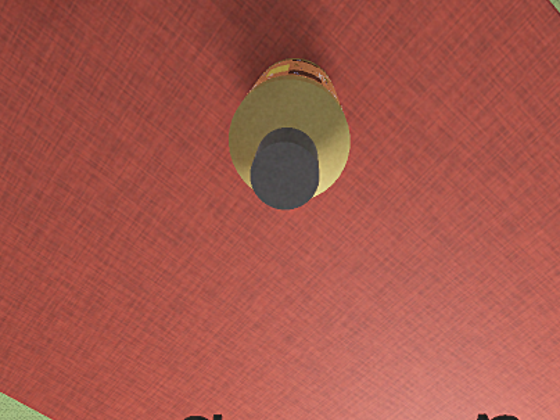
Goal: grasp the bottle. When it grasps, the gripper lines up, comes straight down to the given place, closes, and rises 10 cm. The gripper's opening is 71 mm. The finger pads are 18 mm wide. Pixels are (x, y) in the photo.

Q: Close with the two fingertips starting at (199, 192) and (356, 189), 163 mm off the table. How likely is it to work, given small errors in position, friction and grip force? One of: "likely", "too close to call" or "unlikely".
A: too close to call
